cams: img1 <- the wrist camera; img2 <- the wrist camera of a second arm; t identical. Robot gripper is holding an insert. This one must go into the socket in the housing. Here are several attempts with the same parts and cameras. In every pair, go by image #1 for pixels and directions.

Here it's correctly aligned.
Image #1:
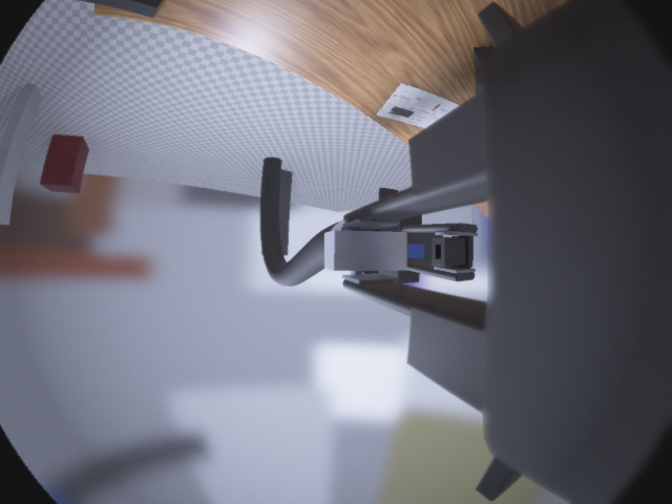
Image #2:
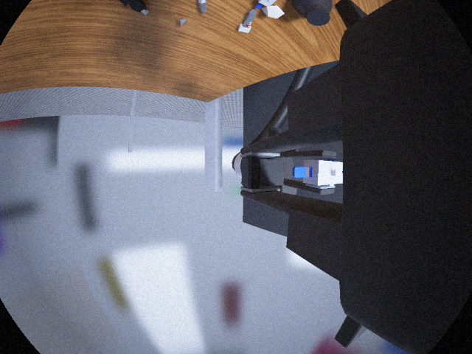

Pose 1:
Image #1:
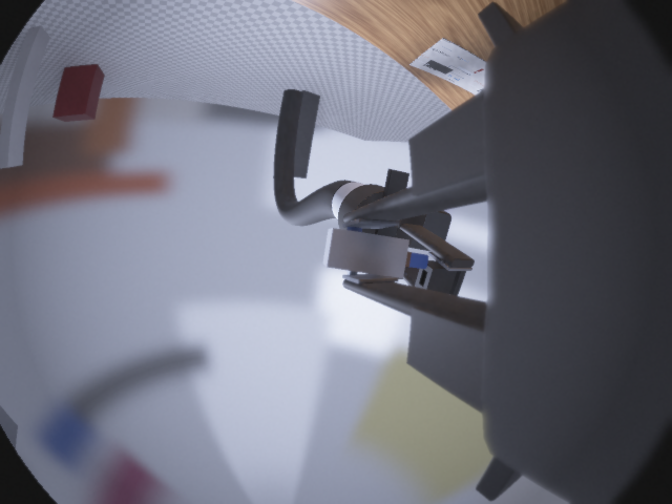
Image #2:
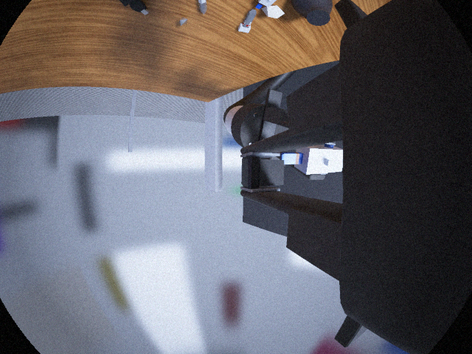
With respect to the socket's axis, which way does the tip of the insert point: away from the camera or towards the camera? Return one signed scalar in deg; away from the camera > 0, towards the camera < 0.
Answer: -5
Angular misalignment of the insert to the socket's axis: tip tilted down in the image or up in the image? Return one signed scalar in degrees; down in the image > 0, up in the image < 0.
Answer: 5
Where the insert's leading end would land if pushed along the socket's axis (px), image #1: (427, 261)

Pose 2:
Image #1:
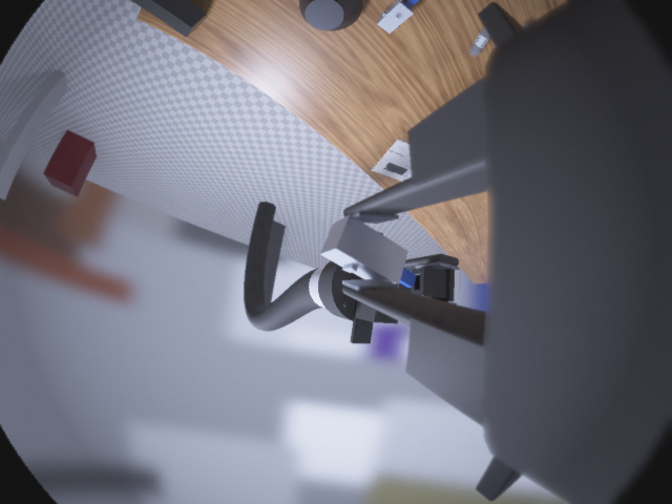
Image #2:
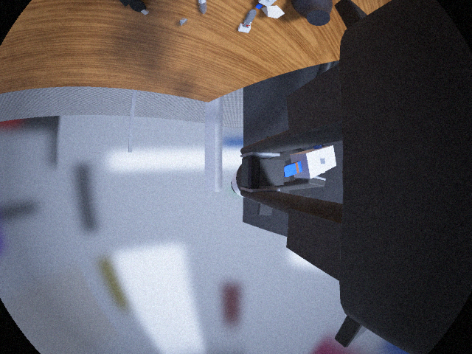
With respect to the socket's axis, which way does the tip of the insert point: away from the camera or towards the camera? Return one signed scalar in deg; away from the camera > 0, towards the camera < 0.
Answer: 3
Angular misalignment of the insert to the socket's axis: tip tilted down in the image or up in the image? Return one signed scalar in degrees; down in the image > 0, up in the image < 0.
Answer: 16
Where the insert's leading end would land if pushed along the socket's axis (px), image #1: (417, 282)

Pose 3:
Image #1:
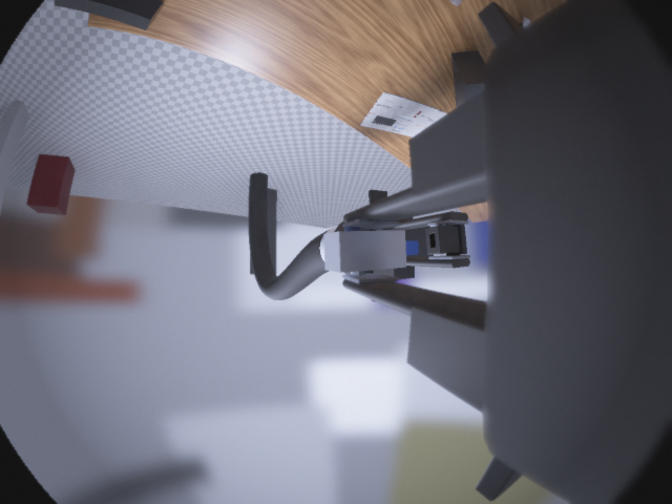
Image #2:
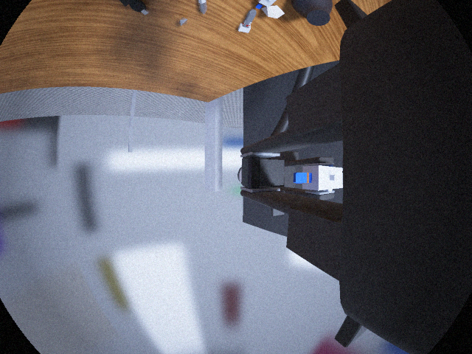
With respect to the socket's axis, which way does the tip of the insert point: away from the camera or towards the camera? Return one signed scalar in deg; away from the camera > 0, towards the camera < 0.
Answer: 5
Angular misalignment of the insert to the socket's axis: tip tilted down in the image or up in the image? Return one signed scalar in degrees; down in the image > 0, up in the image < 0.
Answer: -1
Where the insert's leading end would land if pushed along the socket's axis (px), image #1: (432, 247)

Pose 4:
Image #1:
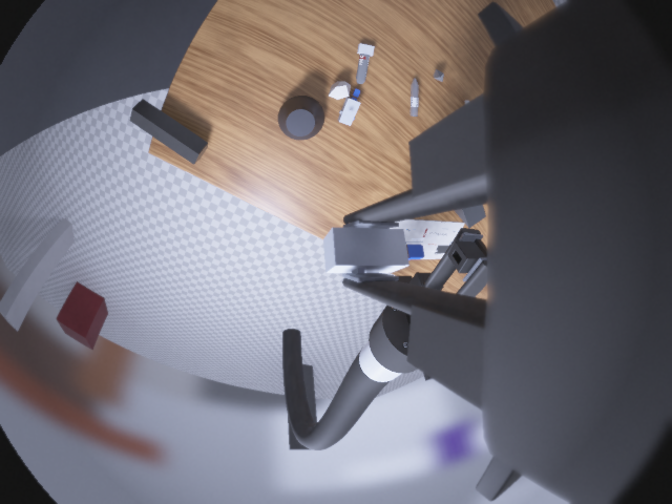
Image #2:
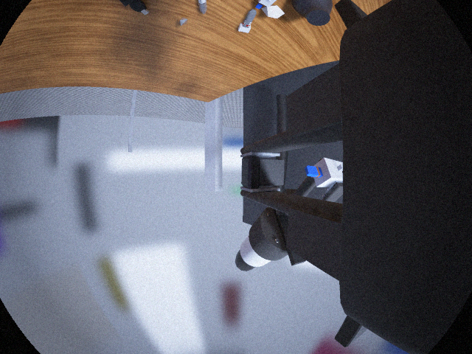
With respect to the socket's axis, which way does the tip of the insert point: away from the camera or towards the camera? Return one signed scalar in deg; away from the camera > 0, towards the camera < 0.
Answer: 6
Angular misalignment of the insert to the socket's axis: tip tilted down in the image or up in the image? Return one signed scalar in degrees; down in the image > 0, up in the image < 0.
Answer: -1
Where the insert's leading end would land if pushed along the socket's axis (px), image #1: (457, 252)
